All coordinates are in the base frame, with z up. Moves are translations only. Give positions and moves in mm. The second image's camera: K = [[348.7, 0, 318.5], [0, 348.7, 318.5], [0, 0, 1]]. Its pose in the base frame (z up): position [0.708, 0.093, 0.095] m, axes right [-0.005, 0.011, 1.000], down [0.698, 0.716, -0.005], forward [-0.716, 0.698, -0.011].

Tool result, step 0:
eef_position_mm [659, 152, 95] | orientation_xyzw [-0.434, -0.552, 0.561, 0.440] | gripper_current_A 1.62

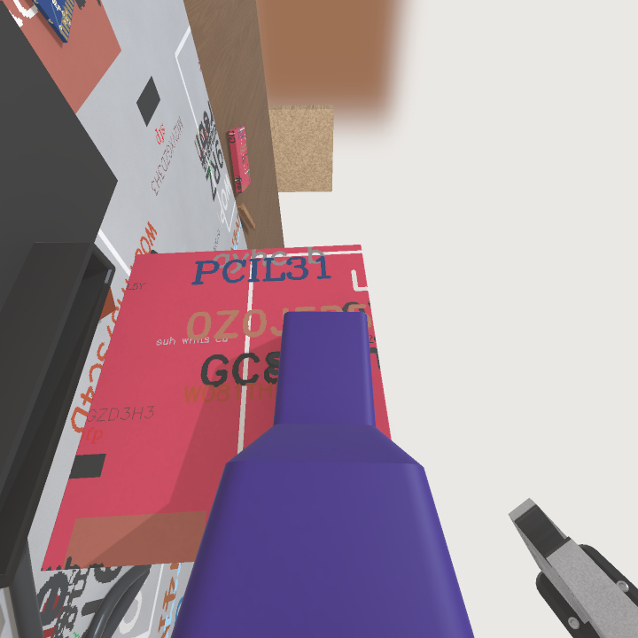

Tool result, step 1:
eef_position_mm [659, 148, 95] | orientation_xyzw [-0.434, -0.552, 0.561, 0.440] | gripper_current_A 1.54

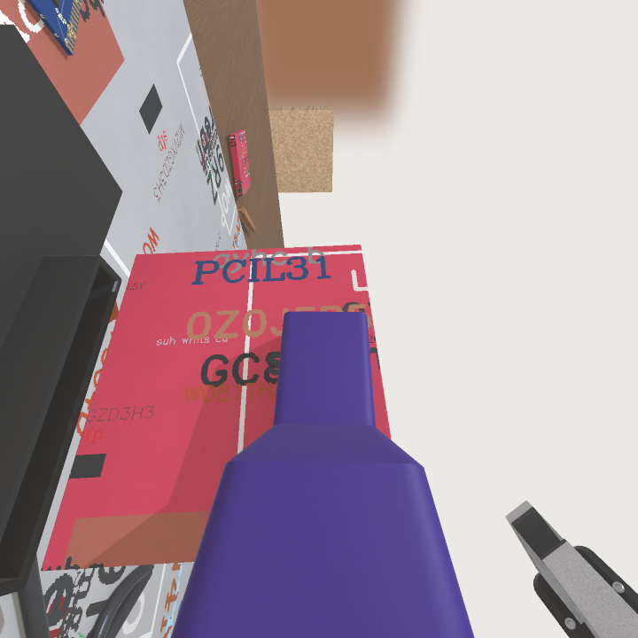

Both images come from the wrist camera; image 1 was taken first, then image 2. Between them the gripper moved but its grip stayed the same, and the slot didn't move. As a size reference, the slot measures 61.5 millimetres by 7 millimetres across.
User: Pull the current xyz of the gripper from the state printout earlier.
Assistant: [659, 148, 95]
